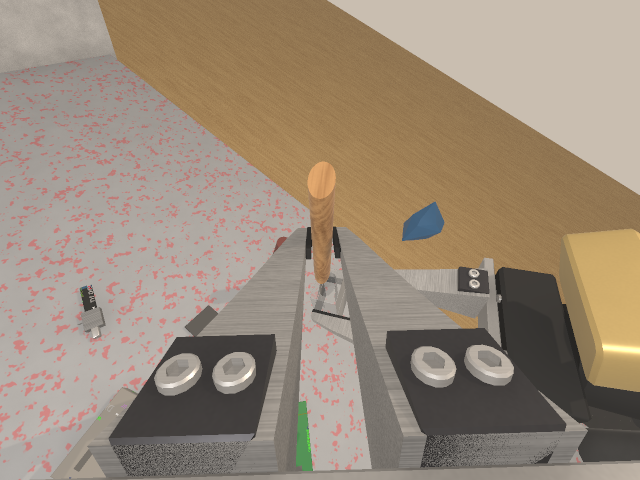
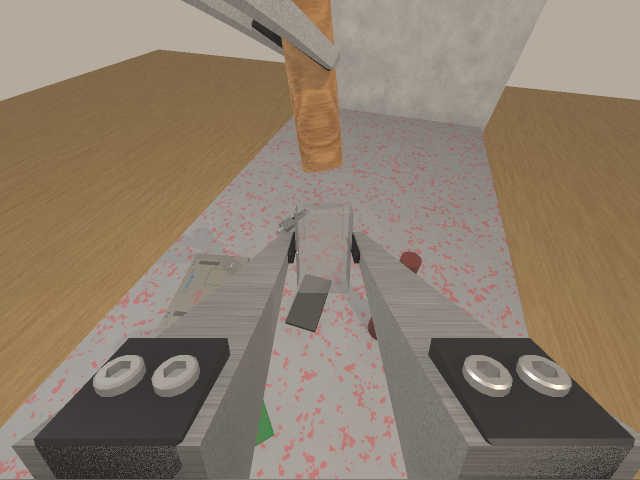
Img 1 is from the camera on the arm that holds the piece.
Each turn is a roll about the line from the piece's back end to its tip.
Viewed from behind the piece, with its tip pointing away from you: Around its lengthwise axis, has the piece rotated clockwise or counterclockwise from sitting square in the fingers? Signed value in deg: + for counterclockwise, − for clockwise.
-7
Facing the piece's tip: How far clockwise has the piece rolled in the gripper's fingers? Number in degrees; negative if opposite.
-7
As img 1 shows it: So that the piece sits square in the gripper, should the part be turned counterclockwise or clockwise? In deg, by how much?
7 degrees counterclockwise
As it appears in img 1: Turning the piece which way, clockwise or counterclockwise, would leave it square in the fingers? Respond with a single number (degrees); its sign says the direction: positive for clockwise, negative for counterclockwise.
-7
